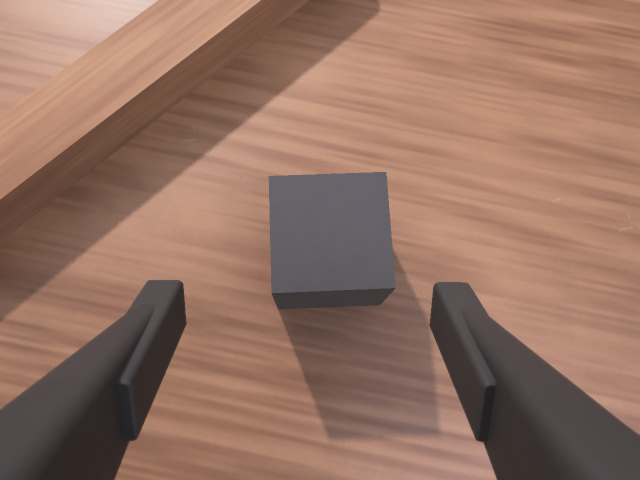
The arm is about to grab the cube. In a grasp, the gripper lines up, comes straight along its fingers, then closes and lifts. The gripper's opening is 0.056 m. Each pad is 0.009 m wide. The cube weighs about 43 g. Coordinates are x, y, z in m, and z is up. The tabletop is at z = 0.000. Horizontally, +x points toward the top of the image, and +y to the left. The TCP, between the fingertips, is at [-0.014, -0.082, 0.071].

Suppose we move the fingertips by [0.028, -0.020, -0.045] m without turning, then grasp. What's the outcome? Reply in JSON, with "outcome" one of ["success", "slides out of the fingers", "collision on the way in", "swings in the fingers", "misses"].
{"outcome": "collision on the way in"}

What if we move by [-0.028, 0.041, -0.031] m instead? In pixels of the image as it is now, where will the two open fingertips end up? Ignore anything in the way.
[50, 424] and [261, 425]

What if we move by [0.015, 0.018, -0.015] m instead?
[130, 253] and [345, 255]

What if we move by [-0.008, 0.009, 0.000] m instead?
[141, 338] and [392, 339]

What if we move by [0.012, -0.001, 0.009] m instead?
[183, 243] and [440, 245]

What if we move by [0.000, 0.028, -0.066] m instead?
[144, 330] and [309, 331]
